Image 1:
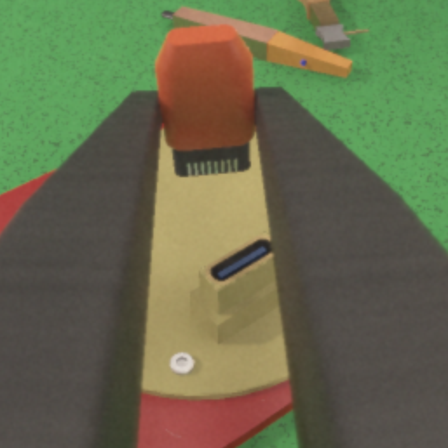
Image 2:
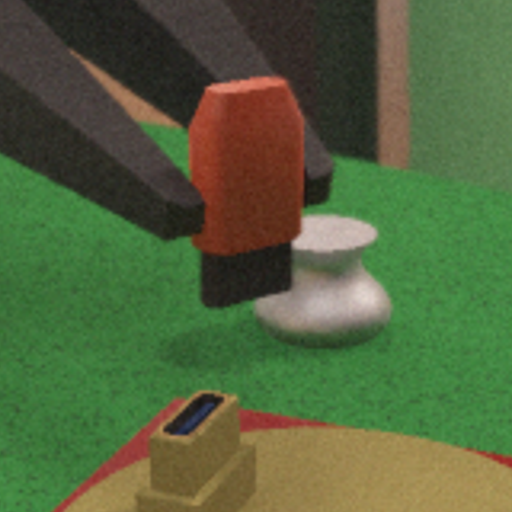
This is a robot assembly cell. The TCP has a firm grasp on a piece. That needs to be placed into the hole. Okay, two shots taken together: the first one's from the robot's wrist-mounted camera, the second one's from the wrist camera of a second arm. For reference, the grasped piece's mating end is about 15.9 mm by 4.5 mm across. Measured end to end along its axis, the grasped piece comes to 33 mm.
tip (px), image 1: [212, 167]
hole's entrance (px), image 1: [242, 259]
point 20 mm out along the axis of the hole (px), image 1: [242, 201]
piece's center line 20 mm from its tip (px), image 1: [206, 92]
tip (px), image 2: [247, 296]
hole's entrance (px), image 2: [194, 414]
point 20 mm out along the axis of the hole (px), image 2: [188, 299]
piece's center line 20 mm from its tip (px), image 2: [247, 171]
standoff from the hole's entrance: 22 mm
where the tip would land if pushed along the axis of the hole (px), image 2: [250, 423]
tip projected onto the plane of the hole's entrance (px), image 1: [216, 233]
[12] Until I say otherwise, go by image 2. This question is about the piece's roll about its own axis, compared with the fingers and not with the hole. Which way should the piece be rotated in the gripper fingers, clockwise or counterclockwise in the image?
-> Clockwise
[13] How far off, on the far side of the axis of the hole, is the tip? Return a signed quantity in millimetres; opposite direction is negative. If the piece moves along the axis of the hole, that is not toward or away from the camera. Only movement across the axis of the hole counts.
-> -4
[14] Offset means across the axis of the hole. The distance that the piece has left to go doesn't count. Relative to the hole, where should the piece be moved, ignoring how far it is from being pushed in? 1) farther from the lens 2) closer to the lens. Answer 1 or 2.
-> 1
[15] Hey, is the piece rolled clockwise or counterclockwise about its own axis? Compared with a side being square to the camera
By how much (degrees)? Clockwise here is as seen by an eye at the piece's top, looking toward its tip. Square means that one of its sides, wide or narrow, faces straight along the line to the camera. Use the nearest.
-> 36° counterclockwise
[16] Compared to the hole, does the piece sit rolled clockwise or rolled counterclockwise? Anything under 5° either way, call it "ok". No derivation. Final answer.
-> clockwise
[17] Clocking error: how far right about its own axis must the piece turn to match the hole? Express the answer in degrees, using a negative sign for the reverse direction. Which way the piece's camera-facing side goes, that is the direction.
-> 31
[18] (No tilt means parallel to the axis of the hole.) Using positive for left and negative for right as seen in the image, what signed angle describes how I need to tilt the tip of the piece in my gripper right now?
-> -2°
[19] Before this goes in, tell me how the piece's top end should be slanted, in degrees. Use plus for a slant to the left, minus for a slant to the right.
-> +2°
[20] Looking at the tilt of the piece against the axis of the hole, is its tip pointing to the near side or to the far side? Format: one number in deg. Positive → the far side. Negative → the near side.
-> 1
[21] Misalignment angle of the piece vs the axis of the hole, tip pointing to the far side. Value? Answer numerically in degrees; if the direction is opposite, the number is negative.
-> 1
